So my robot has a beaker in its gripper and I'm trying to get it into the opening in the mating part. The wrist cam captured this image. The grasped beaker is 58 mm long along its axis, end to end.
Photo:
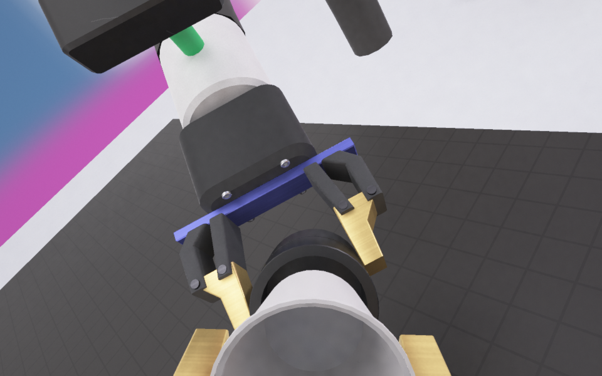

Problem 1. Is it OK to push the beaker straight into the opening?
Yes. It's lined up and straight, so guide it straight in.
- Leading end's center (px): [313, 321]
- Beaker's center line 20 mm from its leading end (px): [313, 342]
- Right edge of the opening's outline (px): [367, 310]
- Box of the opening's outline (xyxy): [260, 256, 367, 362]
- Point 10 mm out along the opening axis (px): [313, 317]
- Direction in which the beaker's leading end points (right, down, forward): [0.04, -0.02, 1.00]
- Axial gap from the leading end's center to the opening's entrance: 15.0 mm
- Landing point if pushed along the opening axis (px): [313, 309]
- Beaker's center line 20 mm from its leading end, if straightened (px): [313, 342]
